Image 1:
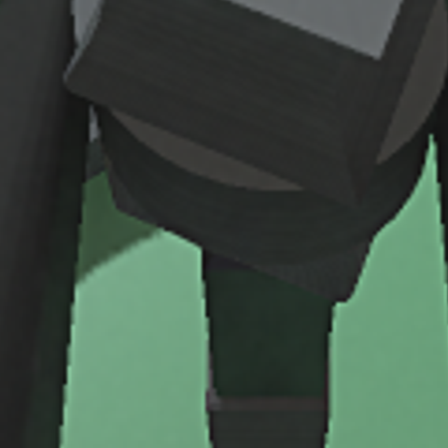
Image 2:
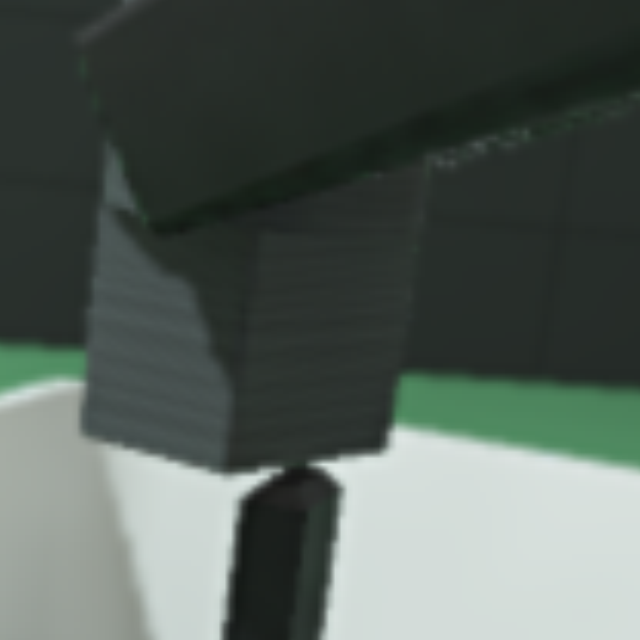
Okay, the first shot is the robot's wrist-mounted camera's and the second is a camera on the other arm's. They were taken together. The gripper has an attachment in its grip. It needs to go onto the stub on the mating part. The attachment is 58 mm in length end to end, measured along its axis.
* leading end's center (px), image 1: (262, 170)
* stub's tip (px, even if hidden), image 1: (270, 233)
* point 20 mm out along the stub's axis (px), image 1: (271, 154)
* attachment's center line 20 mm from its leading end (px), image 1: (261, 82)
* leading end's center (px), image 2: (236, 444)
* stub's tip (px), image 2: (294, 474)
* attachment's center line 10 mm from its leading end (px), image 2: (254, 290)
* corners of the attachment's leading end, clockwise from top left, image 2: (72, 434), (245, 414), (395, 453), (227, 478)
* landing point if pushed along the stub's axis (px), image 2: (234, 466)
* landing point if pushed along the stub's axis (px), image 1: (262, 175)

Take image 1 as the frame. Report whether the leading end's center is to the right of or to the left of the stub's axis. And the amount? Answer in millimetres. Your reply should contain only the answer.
0.6 mm left

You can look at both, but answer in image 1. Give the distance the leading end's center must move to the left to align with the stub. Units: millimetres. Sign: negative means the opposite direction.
-0.6

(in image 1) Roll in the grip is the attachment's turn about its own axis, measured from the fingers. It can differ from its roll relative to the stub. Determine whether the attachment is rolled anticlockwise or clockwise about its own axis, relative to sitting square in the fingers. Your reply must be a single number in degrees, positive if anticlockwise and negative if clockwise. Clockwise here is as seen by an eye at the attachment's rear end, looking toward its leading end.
-22

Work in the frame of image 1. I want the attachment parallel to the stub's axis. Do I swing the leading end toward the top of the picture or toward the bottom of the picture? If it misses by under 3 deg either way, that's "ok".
ok

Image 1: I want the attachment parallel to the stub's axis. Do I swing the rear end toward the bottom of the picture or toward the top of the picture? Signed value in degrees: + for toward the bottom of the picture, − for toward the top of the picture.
0

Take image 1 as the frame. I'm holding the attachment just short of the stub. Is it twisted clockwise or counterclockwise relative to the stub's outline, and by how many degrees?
Clockwise, 22 degrees.

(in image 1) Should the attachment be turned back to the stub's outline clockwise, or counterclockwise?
counterclockwise

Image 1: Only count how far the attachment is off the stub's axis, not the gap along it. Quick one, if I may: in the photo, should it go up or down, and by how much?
Down, 4.0 mm

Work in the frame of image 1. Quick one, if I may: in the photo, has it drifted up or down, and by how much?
Up, 4.0 mm

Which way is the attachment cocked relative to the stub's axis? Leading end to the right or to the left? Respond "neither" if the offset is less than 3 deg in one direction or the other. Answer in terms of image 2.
neither

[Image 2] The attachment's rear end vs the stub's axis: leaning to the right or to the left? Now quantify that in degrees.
0 deg

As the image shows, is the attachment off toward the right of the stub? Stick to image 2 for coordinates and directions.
No
